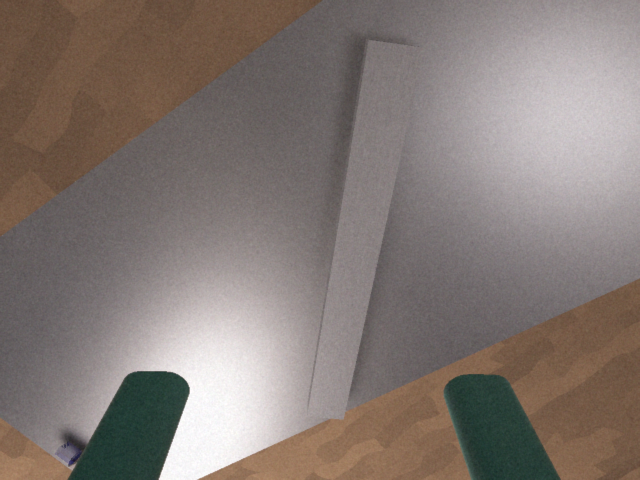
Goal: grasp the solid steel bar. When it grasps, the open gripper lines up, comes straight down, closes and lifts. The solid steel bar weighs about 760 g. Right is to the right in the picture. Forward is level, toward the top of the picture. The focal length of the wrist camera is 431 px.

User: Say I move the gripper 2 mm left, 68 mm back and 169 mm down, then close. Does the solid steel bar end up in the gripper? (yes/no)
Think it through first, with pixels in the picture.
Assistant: Open fingertips: (275, 265) and (358, 266)
Their height above the table: 8 mm
Way in: a finger hits the solid steel bar at (374, 265).
Answer: no

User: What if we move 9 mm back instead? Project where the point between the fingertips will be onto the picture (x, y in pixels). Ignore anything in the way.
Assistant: (317, 416)
